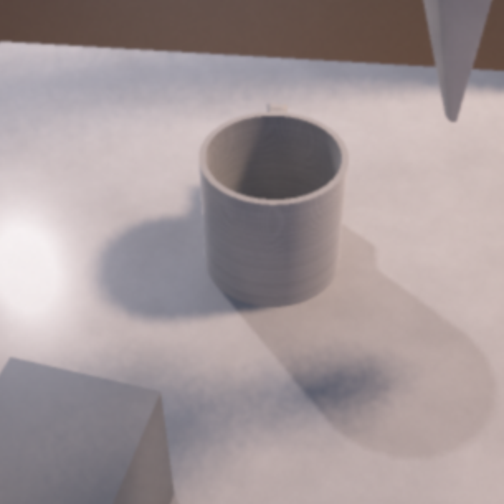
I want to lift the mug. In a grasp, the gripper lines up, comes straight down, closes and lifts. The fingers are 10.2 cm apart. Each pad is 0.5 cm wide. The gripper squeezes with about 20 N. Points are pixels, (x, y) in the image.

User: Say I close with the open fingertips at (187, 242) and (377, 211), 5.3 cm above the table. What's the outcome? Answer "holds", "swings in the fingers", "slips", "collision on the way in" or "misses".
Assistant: slips
